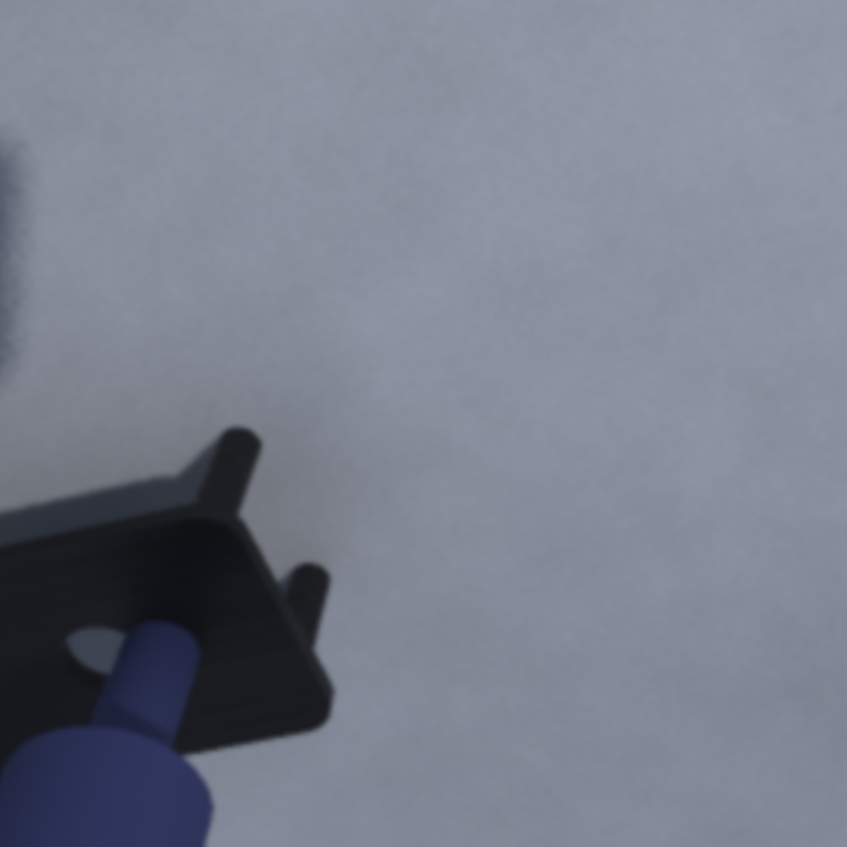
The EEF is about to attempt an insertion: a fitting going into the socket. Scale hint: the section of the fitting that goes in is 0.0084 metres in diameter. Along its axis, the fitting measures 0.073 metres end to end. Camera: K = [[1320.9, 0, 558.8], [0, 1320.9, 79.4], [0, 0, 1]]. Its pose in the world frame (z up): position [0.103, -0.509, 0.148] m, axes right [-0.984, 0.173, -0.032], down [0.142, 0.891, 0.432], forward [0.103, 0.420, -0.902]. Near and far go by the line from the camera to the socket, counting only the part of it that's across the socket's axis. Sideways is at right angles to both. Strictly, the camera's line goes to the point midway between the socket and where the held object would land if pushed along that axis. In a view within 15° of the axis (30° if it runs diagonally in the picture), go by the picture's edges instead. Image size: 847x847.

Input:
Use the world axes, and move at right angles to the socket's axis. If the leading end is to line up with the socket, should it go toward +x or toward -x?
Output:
+x

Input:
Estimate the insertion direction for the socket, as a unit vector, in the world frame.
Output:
[0.00, 0.00, -1.00]

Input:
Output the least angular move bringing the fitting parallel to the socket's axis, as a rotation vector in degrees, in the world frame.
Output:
[0, 1, 0]

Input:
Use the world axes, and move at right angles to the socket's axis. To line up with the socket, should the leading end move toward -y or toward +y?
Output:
+y

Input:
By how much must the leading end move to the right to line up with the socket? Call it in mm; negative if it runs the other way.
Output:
-5

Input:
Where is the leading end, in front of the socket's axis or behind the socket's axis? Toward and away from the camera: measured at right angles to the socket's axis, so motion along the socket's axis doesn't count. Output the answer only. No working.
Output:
In front

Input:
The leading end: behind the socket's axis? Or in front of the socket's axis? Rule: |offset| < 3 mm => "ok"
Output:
In front

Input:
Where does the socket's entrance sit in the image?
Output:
[104, 659]

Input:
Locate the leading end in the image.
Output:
[162, 648]

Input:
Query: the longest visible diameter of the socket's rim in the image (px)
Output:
90 px

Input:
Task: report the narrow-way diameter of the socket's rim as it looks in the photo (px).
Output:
60 px

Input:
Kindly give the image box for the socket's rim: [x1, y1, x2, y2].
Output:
[60, 628, 148, 690]

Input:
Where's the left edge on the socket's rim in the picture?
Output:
[61, 646]

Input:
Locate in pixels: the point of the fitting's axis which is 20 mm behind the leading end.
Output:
[99, 823]

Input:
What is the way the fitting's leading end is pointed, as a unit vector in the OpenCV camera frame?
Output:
[0.02, -0.43, 0.90]

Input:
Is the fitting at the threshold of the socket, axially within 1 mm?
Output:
Yes

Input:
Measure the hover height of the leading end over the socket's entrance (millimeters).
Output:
0 mm

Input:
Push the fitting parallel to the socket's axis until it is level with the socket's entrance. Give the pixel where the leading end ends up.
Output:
[162, 646]
